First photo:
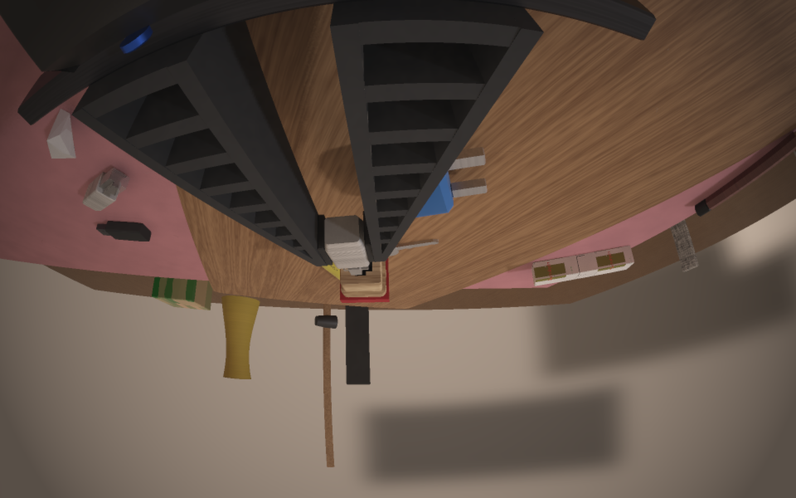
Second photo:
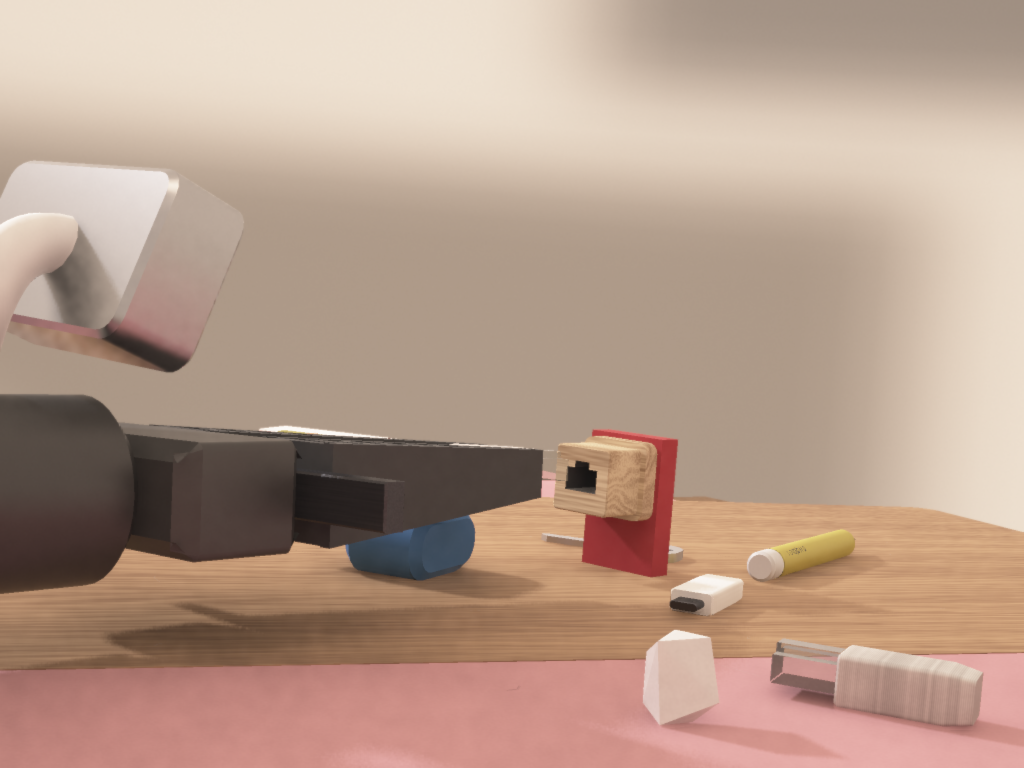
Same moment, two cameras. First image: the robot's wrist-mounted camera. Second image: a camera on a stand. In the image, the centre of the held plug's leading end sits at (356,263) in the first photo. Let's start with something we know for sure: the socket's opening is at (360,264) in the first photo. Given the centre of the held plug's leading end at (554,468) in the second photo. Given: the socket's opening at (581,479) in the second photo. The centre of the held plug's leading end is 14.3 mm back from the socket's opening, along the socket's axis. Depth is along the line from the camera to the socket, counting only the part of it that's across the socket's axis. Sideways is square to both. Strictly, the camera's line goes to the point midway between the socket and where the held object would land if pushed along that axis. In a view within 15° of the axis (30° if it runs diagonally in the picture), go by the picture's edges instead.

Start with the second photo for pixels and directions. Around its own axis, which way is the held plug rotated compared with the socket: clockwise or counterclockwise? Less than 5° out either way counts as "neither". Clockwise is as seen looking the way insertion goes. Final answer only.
neither

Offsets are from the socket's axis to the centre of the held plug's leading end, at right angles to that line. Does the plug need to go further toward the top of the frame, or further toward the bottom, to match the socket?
Further toward the bottom

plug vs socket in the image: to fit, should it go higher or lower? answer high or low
low

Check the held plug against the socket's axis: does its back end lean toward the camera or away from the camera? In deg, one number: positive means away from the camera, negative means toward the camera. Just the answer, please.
-0.3

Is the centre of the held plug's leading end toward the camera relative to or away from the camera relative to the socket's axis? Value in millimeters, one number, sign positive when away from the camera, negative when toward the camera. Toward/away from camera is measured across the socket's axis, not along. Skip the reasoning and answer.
-1.2

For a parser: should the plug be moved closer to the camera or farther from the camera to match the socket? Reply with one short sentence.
It should be moved farther from the camera.
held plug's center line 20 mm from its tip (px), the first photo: (350,251)
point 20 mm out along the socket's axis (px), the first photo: (355,251)
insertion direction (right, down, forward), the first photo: [-0.01, 0.36, 0.93]
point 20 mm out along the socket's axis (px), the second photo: (539,482)
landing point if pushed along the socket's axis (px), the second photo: (583,467)
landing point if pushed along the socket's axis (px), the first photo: (359,272)

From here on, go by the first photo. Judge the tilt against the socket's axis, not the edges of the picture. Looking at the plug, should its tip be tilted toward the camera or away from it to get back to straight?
toward

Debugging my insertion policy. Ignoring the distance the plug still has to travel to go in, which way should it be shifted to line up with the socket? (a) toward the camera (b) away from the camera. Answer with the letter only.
b

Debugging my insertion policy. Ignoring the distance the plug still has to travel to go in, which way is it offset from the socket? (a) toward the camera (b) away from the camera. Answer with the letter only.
a
